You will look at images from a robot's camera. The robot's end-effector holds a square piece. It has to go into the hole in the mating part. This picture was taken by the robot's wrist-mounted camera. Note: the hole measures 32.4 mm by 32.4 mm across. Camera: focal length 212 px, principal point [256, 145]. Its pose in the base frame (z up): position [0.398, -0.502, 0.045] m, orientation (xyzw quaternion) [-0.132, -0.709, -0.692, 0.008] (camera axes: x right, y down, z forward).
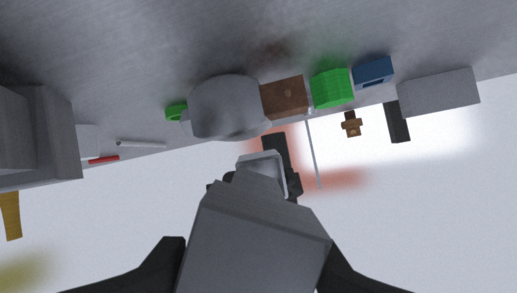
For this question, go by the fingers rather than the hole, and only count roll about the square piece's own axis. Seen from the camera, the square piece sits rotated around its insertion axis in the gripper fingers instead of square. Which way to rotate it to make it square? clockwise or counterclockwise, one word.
counterclockwise
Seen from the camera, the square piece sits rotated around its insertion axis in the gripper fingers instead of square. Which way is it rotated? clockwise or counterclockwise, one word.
clockwise
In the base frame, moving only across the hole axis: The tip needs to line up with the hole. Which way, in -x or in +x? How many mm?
-x, 8.4 mm
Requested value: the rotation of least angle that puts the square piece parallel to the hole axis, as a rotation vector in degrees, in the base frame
[0, 0, 0]
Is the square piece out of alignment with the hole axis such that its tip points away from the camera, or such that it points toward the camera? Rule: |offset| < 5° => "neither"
neither
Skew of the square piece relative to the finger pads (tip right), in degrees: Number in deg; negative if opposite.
0.0
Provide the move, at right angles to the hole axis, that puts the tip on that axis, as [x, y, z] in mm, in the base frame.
[-8.4, 1.6, 1.7]
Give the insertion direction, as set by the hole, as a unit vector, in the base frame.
[0.16, 0.98, -0.14]
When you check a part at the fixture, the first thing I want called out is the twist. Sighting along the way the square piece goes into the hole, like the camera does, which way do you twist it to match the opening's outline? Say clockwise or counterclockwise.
counterclockwise
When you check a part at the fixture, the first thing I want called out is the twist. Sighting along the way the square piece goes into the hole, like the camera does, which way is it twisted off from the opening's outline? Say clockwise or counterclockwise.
clockwise
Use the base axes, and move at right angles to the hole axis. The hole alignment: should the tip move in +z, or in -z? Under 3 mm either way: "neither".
neither
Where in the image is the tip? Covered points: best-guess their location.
[250, 192]
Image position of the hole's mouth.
[262, 180]
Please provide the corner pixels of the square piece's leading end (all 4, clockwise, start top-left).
[237, 166], [276, 178], [264, 216], [225, 205]
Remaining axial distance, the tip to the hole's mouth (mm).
Hard to tell at this size: about 21 to 40 mm. A closer look would settle it.
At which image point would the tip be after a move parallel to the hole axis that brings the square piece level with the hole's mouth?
[251, 180]
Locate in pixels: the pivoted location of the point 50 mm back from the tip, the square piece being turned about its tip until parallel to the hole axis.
[249, 227]
